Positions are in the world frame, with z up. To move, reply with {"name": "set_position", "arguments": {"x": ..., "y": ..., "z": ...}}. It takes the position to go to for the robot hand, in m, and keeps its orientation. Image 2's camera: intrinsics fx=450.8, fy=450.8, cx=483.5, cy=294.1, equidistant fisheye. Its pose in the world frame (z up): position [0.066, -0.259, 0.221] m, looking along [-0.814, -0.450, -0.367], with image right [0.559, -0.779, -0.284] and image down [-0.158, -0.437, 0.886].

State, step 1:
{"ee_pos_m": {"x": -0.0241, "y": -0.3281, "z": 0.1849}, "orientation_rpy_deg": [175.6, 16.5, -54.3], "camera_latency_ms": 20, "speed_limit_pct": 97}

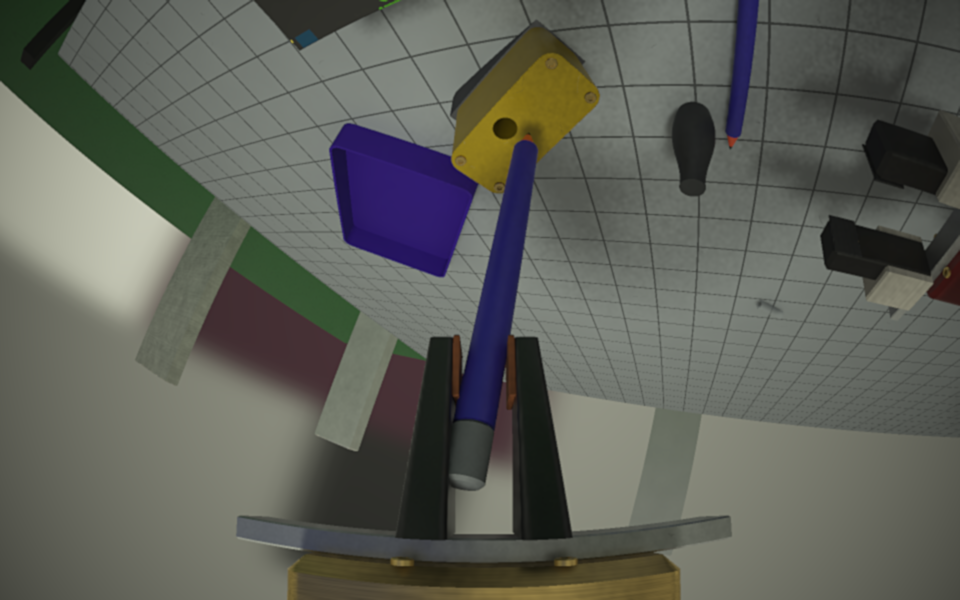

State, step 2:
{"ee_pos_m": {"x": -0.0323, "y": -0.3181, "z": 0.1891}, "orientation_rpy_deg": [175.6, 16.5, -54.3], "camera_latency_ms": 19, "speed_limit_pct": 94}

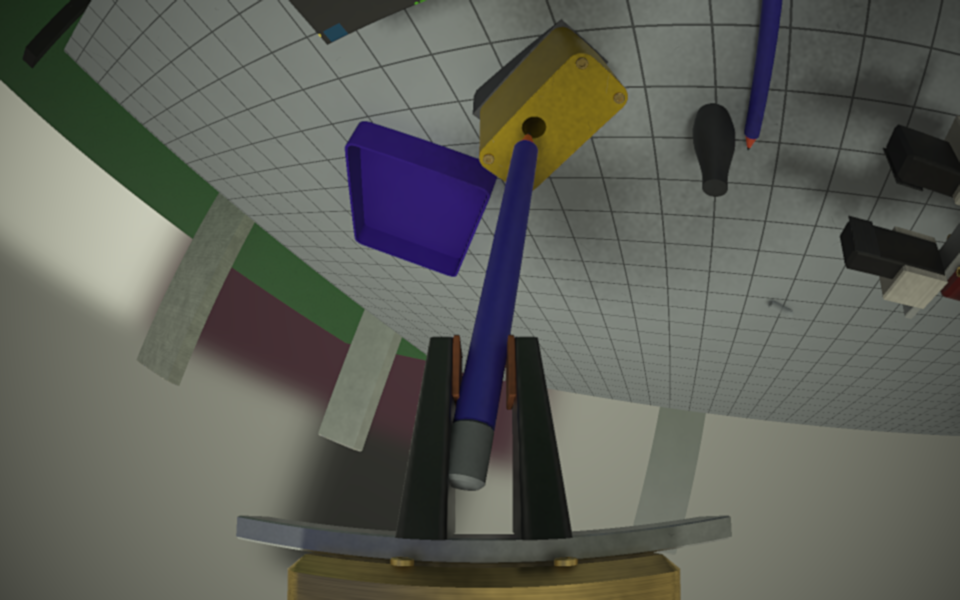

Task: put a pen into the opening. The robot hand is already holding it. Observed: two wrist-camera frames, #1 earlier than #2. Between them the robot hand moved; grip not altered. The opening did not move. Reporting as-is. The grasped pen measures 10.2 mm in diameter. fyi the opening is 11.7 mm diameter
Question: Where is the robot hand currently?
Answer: {"x": -0.0323, "y": -0.3181, "z": 0.1891}
